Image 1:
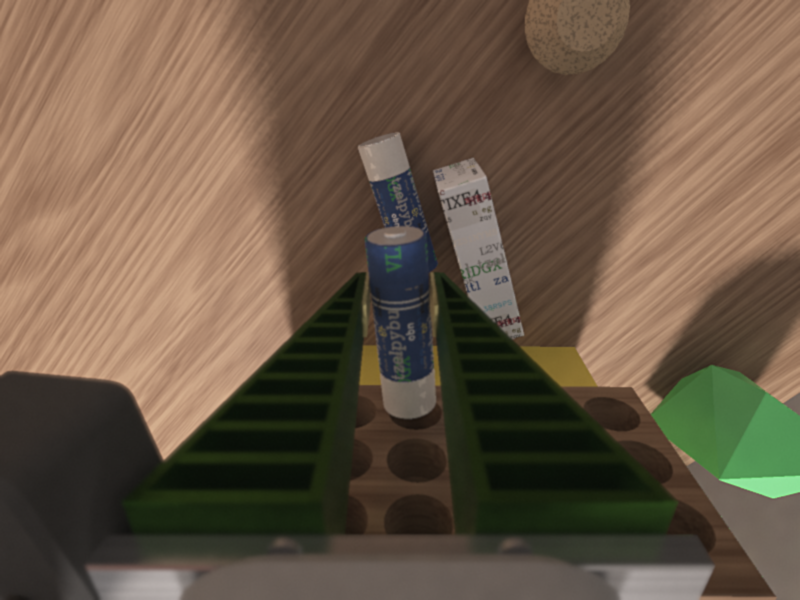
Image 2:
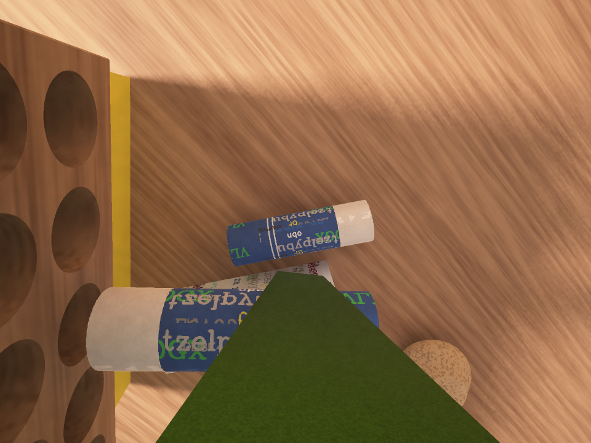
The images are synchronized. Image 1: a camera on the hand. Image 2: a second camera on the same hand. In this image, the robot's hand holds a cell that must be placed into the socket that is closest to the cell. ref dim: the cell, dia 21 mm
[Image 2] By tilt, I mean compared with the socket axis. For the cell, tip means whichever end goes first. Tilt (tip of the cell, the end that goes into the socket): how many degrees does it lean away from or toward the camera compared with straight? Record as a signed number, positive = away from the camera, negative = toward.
2°
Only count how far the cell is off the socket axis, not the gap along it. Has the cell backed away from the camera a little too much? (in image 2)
No
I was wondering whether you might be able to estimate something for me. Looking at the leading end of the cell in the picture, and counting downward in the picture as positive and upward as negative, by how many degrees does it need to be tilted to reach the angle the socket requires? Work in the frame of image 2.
-4°
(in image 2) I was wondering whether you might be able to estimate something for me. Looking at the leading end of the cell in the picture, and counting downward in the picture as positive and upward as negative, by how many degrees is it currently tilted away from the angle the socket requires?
+4°
